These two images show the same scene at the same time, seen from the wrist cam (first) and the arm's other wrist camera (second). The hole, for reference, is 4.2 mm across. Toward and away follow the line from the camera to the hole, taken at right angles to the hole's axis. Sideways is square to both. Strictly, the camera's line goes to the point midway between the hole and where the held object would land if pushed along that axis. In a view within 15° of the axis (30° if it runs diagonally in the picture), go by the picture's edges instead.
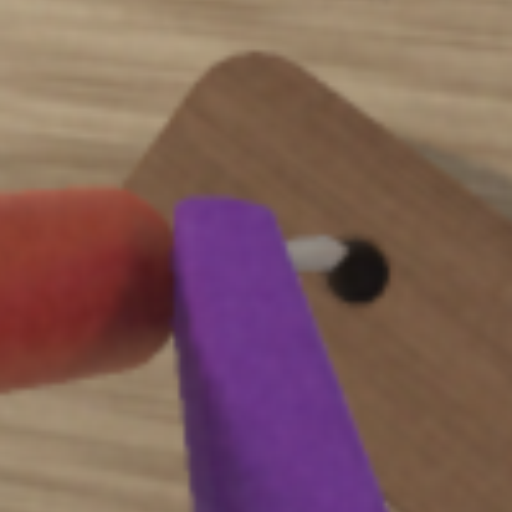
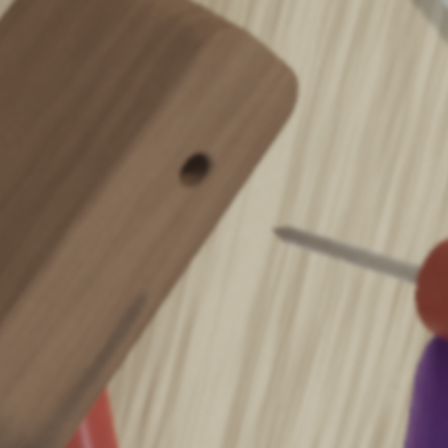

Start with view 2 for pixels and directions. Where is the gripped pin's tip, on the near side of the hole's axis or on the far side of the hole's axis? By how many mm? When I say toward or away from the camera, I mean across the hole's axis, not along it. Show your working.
Leading end at (272, 229), hole at (196, 171)
Gap along the axis ≈ 13.4 mm
Pushed straight in, it lands at (197, 178)
Its miss has a component of 4.7 px to the far side
Scale that way ≈ 6.01 px/mm
Offset = 4.7 / 6.01 = 0.8 mm
Answer: 0.8 mm to the far side

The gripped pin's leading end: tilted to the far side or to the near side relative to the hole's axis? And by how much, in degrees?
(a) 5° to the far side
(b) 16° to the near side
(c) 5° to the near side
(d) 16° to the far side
d

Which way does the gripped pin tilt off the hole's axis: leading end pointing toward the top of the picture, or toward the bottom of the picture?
down
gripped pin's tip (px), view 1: (345, 250)
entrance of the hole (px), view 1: (356, 271)
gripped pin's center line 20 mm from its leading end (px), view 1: (196, 268)
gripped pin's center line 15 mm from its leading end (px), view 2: (354, 255)
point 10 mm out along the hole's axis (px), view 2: (251, 209)
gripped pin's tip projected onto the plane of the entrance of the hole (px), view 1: (369, 266)
